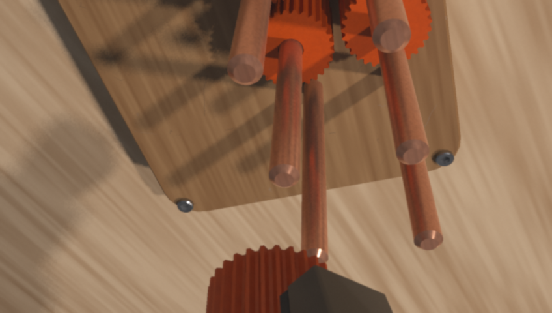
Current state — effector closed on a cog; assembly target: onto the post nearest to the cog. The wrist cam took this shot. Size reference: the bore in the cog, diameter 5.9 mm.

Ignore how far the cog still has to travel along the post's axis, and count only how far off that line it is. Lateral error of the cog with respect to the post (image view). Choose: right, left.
Left
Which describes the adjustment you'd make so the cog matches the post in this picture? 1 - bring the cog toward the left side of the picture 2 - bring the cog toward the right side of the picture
2
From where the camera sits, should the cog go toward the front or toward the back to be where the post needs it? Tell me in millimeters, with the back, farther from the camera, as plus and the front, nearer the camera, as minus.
-6.8 mm
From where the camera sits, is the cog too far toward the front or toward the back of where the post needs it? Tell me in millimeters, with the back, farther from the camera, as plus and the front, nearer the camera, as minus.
+6.8 mm
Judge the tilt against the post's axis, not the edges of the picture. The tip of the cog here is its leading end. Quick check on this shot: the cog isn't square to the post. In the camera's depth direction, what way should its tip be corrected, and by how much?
Toward the camera, 5°
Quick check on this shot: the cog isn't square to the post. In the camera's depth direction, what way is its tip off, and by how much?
Away from the camera, 5°
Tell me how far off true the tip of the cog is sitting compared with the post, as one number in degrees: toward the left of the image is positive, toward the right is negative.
4°
